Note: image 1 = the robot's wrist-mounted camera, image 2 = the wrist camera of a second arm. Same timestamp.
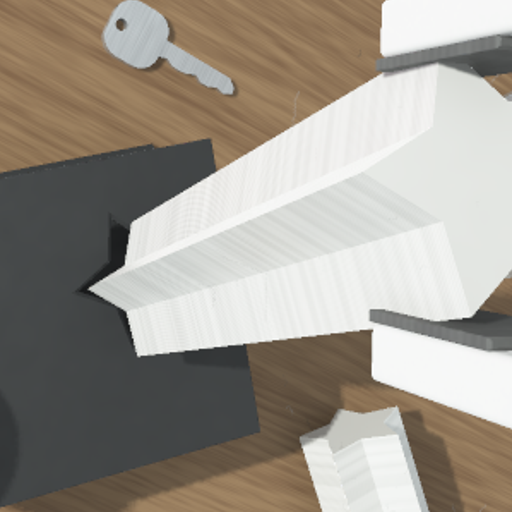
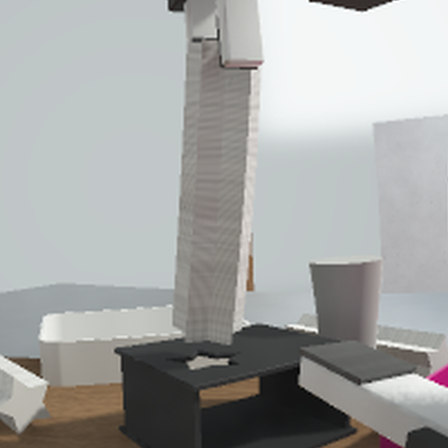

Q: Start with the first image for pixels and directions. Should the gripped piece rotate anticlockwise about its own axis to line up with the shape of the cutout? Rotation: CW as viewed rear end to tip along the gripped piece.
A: yes
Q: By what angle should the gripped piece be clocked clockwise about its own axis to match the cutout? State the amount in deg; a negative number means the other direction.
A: -12
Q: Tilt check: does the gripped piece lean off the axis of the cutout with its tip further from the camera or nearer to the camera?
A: further
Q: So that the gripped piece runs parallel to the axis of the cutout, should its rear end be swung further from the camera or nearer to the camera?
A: further
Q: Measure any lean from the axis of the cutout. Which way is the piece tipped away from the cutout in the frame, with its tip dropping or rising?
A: dropping
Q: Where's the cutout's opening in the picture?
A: (142, 277)
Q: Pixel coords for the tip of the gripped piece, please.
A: (155, 288)
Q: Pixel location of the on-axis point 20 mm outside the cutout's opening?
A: (170, 285)
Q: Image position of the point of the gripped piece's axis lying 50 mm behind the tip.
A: (229, 263)
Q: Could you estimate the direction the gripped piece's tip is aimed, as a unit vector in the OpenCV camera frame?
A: [-0.23, 0.19, 0.95]
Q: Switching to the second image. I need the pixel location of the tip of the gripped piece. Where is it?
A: (207, 332)
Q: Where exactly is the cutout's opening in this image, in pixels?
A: (206, 359)
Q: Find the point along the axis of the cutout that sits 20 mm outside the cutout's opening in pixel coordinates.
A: (205, 319)
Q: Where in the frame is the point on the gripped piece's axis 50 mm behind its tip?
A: (215, 231)
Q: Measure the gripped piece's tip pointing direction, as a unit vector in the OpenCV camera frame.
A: [-0.04, 0.99, 0.14]
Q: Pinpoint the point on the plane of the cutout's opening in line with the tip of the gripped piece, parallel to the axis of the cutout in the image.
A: (208, 358)
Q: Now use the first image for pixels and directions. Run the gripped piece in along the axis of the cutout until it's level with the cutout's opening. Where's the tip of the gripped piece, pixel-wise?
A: (138, 282)
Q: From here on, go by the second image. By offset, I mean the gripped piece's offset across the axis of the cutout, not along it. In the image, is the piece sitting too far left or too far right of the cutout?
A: Right
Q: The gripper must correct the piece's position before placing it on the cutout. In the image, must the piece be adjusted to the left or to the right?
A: To the left
